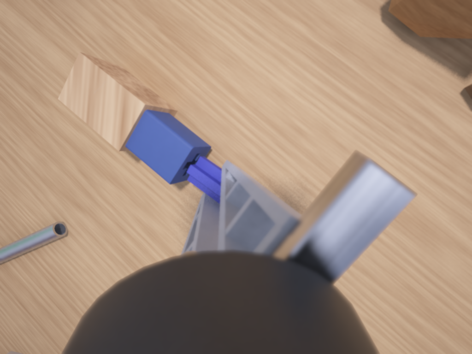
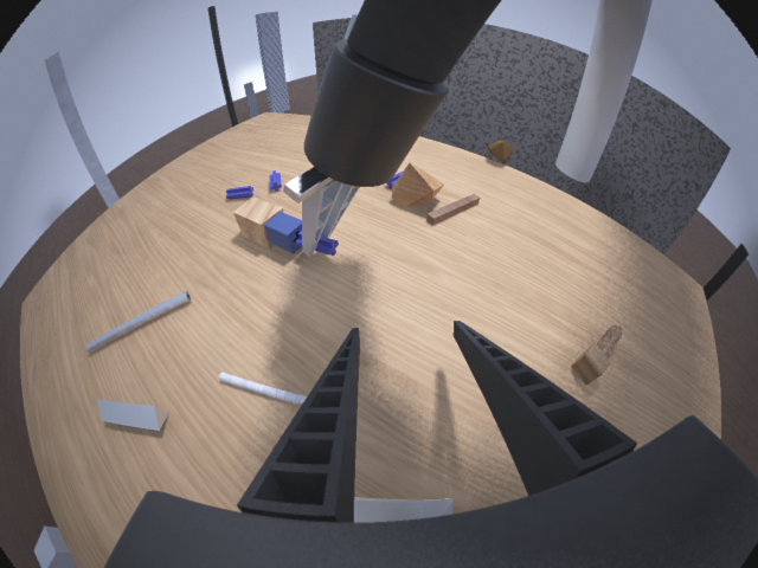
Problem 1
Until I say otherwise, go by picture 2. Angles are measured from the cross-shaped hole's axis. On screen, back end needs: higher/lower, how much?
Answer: Lower, 7°

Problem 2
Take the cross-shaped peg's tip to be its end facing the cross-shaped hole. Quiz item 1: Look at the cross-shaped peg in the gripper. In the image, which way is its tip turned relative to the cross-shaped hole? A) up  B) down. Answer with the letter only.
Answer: B
